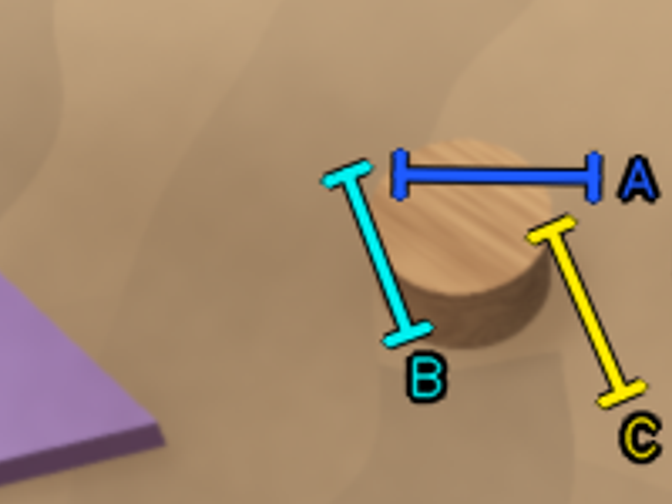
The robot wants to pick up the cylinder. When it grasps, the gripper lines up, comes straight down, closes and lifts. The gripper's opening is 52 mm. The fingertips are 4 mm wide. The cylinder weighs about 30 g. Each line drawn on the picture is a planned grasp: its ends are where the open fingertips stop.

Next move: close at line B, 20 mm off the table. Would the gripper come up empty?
Yes.
